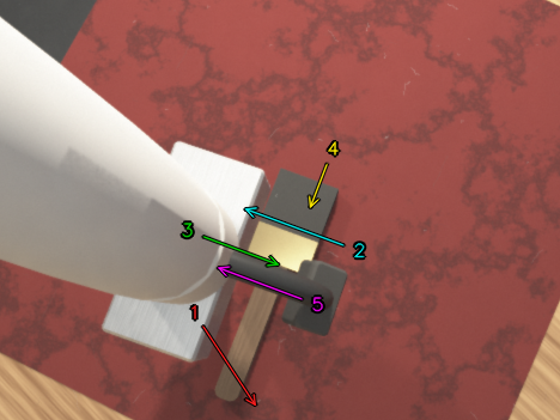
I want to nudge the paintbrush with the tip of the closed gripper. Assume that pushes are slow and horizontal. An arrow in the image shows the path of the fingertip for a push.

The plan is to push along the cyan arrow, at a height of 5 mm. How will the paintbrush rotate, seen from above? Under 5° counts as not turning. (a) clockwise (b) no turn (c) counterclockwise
c
